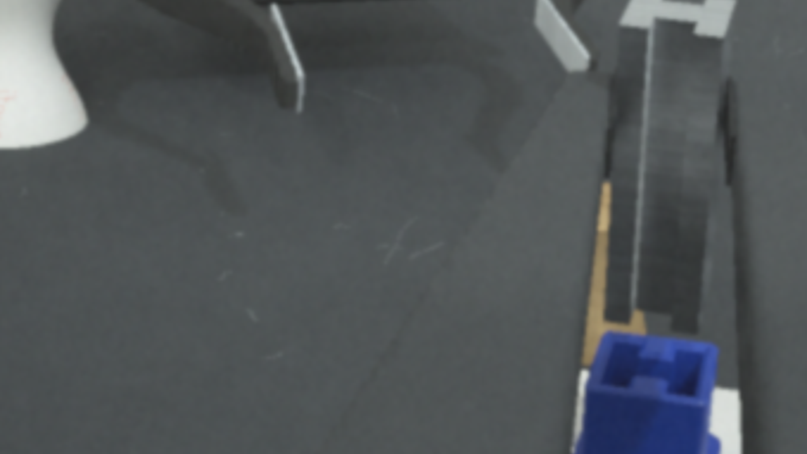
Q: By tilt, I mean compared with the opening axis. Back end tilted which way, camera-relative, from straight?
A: Toward the camera.
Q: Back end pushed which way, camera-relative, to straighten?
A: Away from the camera.
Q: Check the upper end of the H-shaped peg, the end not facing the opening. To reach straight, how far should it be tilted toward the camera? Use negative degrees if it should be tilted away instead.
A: -7.3°
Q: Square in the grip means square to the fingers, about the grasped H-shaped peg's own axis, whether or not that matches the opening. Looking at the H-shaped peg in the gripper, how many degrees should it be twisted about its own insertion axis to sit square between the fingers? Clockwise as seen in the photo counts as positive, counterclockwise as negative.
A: -8.0°
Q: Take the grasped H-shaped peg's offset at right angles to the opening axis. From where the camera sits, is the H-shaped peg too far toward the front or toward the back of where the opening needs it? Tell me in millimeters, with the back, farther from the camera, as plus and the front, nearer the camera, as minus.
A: -3.3 mm
